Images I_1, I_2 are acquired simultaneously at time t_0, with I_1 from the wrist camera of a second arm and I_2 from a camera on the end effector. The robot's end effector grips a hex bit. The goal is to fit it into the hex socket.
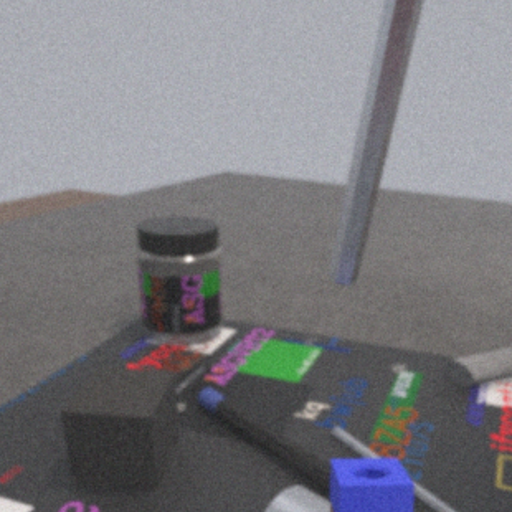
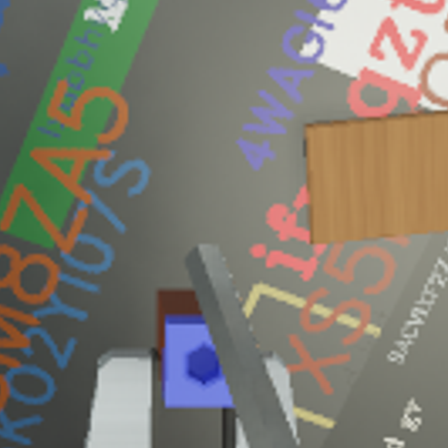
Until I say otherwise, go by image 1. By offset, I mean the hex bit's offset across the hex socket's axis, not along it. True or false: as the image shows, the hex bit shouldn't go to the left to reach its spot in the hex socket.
True

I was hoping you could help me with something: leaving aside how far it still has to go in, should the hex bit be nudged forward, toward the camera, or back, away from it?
forward

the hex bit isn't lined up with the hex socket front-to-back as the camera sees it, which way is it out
back, away from the camera

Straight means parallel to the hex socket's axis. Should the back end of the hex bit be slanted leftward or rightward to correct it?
It should be slanted leftward.

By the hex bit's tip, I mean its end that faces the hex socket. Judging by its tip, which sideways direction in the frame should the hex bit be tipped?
Right

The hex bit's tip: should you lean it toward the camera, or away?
toward

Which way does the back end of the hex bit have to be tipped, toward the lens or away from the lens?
Away from the lens
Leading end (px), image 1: x=342, y=279
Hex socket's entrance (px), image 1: x=370, y=471
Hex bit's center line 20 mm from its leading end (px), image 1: x=372, y=141
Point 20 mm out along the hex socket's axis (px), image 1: x=375, y=324
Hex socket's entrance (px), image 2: x=204, y=365
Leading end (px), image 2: x=203, y=259
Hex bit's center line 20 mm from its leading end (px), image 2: x=245, y=370
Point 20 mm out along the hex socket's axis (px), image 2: x=218, y=401
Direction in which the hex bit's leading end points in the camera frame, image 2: [-0.16, -0.46, 0.87]
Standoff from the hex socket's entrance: 24.9 mm
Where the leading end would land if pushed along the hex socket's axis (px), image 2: x=188, y=237
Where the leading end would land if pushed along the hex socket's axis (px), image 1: x=338, y=436

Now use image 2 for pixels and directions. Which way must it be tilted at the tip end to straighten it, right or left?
right
